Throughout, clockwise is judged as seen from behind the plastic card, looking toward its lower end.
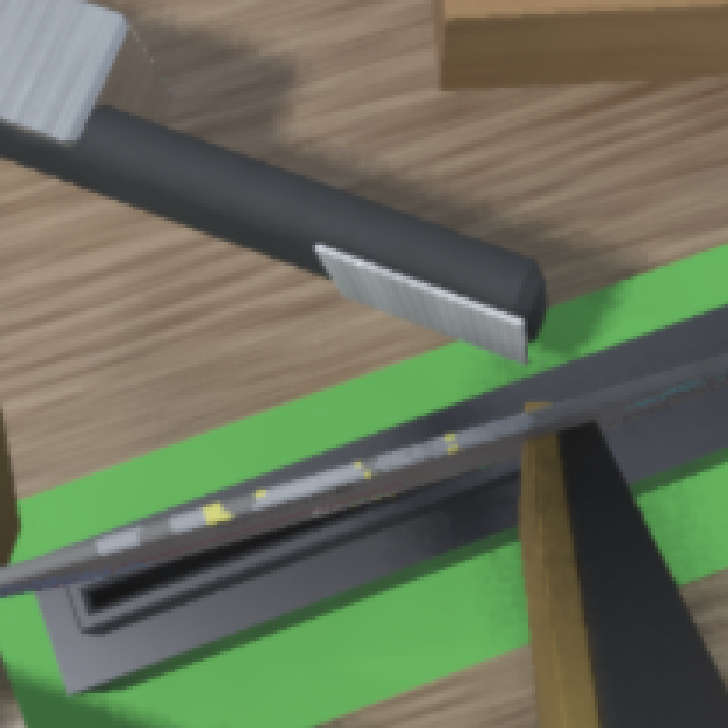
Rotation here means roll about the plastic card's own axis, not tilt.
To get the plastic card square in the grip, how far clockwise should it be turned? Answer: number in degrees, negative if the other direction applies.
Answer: 17
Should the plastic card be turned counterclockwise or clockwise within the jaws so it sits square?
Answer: clockwise
